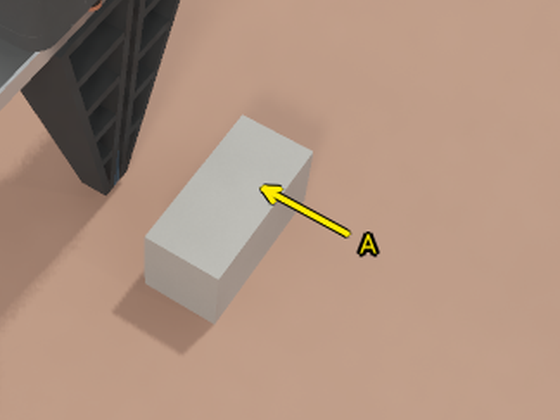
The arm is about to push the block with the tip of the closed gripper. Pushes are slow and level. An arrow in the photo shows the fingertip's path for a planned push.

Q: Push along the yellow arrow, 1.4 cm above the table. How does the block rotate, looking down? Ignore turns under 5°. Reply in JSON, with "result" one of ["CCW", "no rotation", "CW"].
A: {"result": "CCW"}
